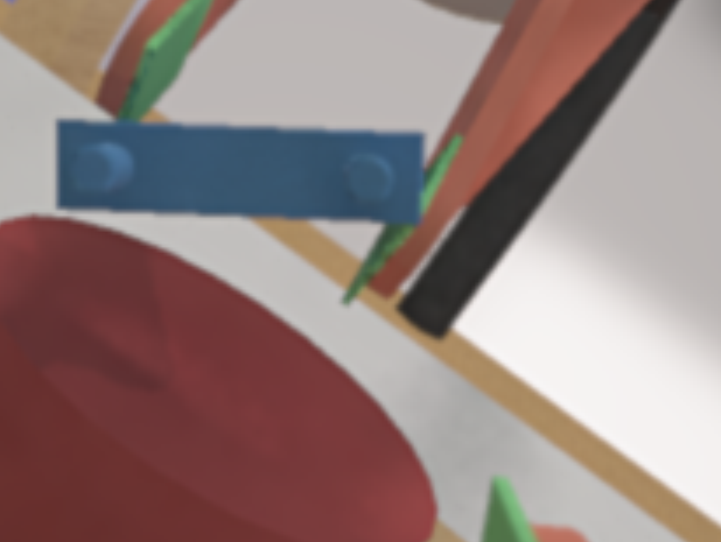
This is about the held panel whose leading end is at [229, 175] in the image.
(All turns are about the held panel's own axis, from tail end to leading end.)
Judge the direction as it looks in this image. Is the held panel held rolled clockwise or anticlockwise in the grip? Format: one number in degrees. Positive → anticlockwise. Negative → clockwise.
+31.5

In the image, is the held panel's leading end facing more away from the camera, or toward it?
toward
